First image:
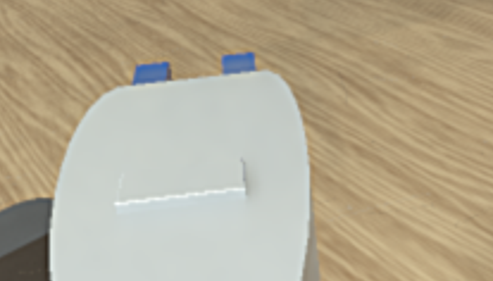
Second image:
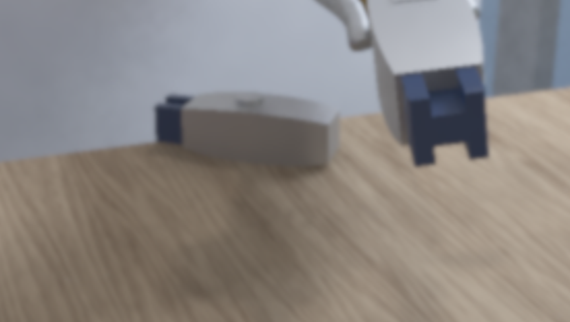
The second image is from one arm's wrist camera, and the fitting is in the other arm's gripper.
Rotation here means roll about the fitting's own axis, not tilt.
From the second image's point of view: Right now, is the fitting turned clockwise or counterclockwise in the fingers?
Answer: Clockwise
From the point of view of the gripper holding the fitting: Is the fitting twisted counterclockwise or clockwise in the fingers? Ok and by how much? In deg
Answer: 8° counterclockwise
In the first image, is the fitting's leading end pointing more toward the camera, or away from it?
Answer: Away
